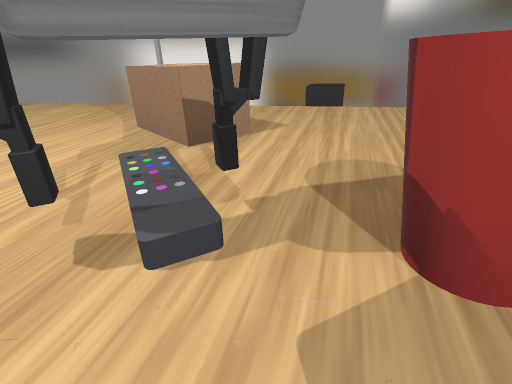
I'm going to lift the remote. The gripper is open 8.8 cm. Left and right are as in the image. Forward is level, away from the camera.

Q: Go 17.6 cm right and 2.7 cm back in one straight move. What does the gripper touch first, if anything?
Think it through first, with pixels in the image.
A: Path of the gripper's tip: [145, 180] to [488, 191]
Height above the table: 2.9 cm to 2.9 cm
After 10.2 cm, a finger hits the cup at [434, 40].
Answer: The cup
